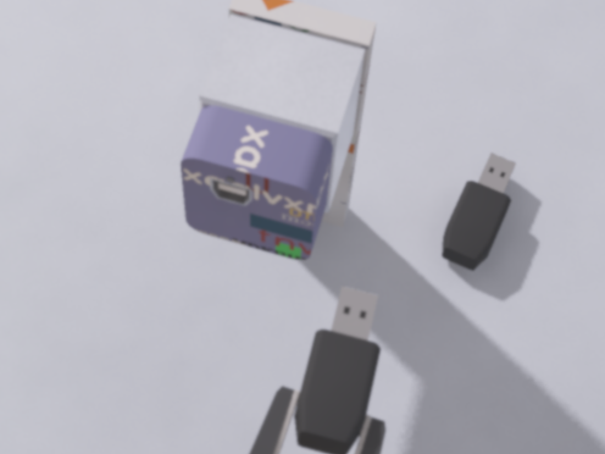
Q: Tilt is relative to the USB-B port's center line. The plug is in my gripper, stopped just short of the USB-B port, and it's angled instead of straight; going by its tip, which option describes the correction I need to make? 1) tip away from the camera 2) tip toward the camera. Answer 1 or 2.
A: 2

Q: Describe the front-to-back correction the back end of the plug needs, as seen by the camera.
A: Leaning away from the camera

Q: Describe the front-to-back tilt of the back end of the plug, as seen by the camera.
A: Leaning toward the camera

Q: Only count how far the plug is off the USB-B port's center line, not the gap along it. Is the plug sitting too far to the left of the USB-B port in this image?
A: No

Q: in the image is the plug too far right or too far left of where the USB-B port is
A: too far right

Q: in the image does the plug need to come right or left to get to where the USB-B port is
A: left

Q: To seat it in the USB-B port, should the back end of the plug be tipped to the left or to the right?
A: left

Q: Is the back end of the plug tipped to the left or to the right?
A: right

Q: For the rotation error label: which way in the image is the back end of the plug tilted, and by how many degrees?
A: Right, 1.8°

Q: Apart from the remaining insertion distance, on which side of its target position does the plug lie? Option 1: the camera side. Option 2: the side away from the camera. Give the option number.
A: 1

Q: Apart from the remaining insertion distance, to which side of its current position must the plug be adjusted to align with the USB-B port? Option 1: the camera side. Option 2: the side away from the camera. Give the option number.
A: 2
